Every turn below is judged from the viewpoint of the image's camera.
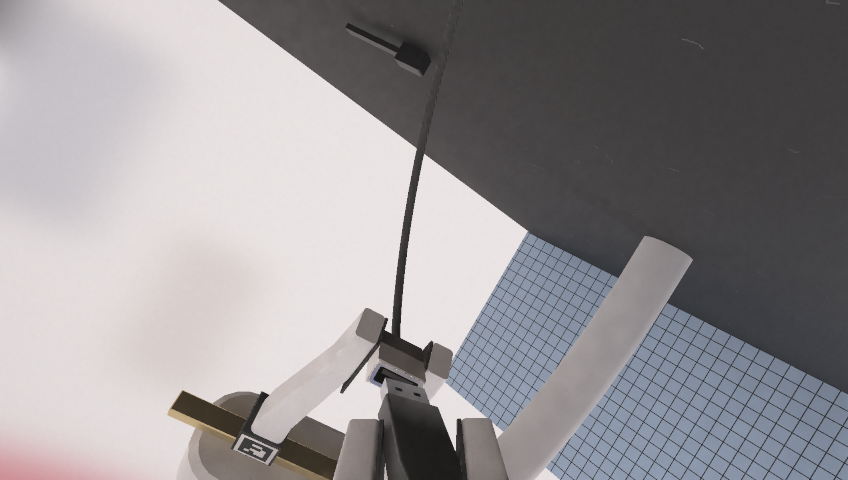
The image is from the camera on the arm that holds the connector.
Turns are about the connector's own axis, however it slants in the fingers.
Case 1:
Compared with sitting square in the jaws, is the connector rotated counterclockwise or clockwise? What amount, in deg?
Clockwise, 21 degrees
